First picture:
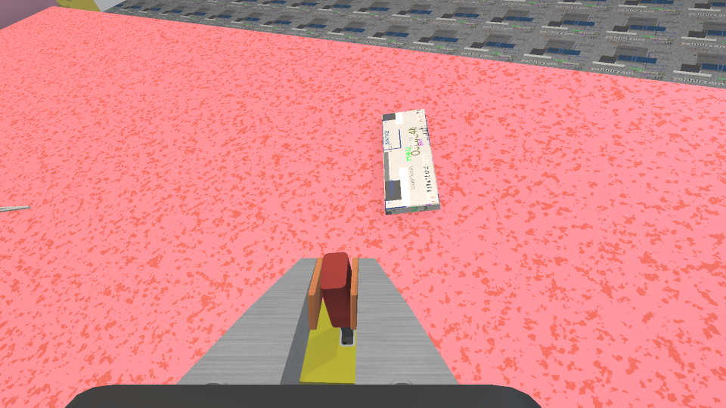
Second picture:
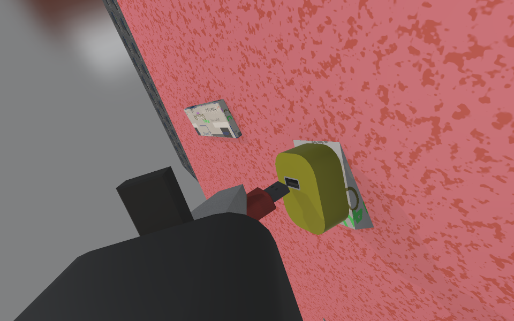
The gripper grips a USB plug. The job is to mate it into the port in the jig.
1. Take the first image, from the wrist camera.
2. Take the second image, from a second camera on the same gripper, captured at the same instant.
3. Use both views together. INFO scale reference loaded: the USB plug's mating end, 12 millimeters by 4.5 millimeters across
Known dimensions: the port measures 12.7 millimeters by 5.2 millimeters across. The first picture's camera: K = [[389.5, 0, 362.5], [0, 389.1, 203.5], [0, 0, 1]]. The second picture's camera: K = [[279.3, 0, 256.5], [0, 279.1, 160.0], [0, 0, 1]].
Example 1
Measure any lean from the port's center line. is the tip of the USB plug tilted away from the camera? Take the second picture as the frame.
no
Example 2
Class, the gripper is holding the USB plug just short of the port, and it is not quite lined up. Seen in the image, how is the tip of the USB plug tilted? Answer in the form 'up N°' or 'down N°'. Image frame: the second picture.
up 8.1°
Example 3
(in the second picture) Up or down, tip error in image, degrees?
Up 8.1°
